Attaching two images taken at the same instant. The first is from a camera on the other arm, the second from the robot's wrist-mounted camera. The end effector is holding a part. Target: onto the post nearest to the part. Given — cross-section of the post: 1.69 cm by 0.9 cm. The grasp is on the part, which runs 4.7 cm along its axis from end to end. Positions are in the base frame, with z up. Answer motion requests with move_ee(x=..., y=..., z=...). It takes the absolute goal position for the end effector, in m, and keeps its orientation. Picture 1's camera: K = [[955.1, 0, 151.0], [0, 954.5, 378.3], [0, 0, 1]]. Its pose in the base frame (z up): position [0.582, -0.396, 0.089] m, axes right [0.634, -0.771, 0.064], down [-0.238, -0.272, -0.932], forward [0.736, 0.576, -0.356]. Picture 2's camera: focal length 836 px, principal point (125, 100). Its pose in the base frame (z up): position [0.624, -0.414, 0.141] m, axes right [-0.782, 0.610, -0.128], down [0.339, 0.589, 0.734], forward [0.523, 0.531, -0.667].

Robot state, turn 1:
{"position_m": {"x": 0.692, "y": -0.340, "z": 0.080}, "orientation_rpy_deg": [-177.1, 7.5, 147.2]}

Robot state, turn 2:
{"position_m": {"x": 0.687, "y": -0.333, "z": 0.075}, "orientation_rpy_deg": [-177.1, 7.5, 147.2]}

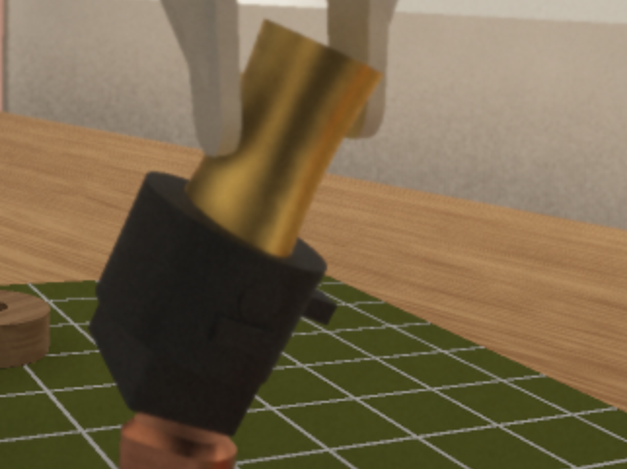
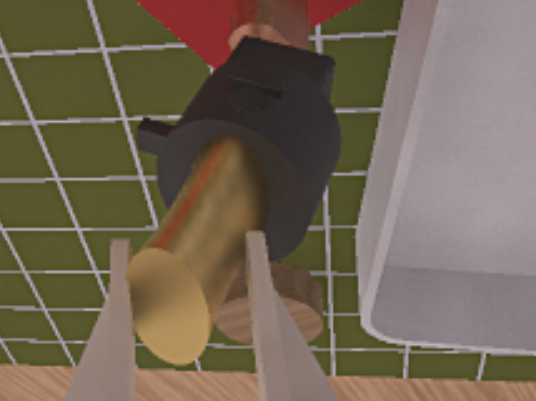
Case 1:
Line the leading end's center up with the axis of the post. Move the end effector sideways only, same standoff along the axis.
move_ee(x=0.687, y=-0.337, z=0.075)
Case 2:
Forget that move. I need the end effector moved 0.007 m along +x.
move_ee(x=0.694, y=-0.333, z=0.075)
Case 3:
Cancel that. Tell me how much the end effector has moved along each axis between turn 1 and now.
{"x": -0.005, "y": 0.007, "z": -0.005}
